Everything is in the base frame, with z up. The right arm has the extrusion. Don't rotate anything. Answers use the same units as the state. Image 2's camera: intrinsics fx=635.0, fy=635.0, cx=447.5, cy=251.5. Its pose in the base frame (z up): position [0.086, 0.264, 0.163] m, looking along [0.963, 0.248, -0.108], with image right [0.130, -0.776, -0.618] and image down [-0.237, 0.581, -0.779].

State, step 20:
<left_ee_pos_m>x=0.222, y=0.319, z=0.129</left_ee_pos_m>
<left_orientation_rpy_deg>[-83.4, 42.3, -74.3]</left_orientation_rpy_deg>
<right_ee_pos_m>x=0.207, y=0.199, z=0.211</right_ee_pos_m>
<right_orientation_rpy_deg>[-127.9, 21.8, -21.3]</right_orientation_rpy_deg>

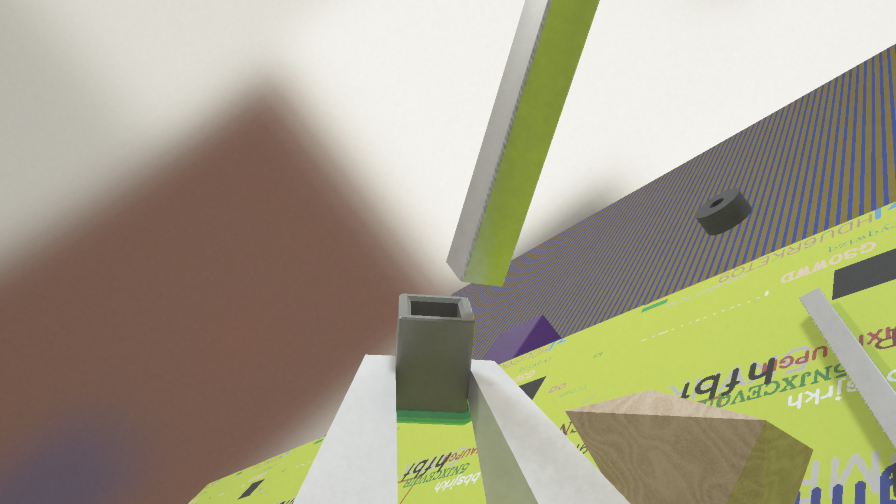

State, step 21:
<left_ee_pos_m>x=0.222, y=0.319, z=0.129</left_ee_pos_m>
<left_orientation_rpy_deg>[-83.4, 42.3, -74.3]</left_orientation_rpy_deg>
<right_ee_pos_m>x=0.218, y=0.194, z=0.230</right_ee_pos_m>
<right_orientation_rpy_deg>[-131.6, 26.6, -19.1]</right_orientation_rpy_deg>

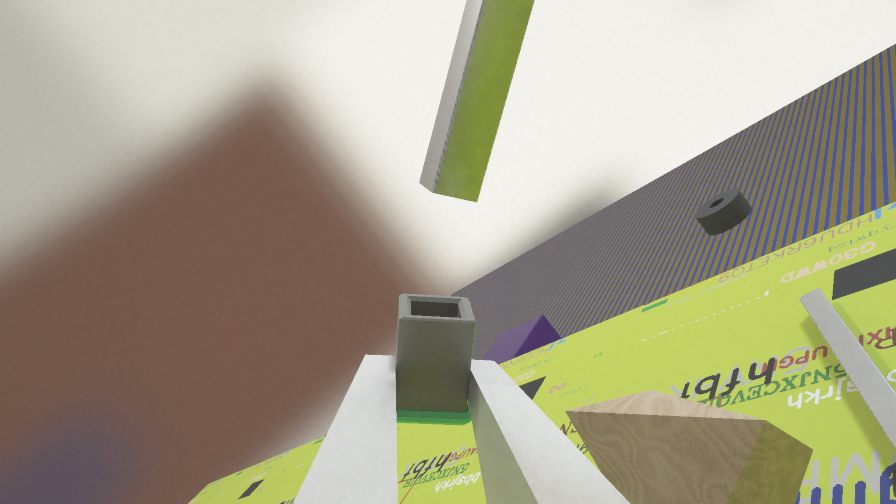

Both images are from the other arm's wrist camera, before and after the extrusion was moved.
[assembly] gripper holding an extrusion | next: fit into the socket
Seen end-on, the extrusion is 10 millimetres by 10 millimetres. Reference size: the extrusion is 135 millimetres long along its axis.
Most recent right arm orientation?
[-131.6, 26.6, -19.1]
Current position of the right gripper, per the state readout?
x=0.218, y=0.194, z=0.230
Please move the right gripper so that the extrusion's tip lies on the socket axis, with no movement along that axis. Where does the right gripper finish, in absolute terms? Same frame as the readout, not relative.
x=0.223, y=0.195, z=0.231
